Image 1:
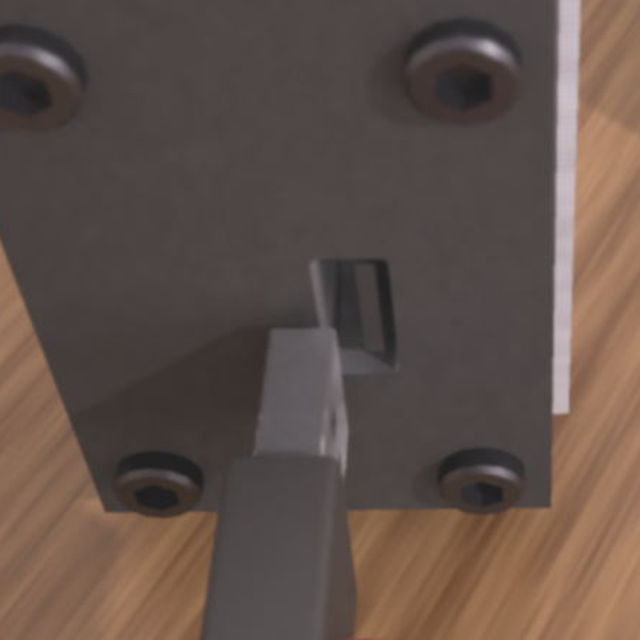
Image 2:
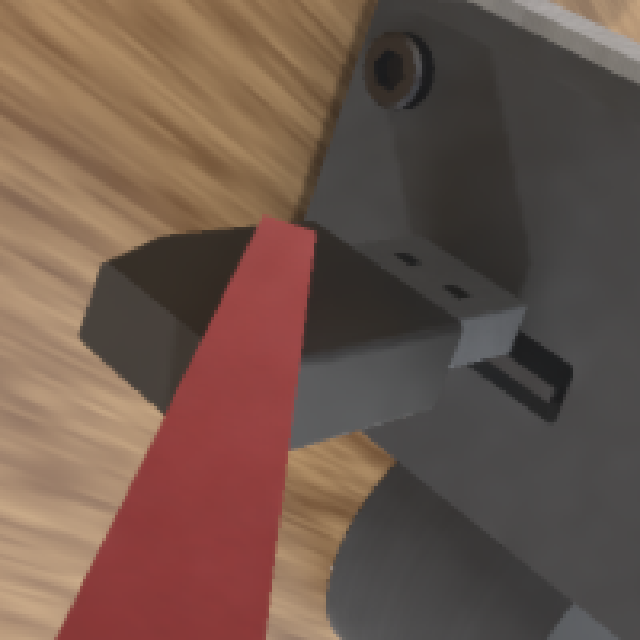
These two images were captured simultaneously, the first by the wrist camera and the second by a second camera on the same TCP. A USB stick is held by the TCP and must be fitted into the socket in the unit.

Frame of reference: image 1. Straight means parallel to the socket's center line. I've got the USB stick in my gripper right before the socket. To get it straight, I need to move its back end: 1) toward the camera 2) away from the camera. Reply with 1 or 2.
2
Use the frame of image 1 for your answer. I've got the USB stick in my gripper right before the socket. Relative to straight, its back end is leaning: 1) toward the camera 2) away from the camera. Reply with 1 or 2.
1
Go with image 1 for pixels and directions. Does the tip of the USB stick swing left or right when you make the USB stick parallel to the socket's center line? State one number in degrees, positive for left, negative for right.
0.5
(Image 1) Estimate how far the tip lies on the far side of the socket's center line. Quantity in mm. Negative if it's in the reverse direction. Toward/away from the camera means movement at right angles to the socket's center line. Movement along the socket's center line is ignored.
5.1
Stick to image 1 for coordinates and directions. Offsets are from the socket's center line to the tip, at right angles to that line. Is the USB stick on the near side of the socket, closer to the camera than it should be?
No
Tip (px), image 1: [310, 380]
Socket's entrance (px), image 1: [356, 318]
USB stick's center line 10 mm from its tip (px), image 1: [298, 499]
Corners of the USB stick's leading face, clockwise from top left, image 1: [269, 325], [335, 325], [348, 431], [287, 431]
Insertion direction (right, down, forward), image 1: [0.00, -0.76, 0.65]
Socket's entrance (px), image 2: [505, 356]
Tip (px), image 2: [464, 292]
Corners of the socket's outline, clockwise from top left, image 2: [458, 289], [575, 367], [554, 427], [439, 345]
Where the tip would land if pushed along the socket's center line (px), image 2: [477, 290]
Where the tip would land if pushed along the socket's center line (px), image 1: [312, 359]
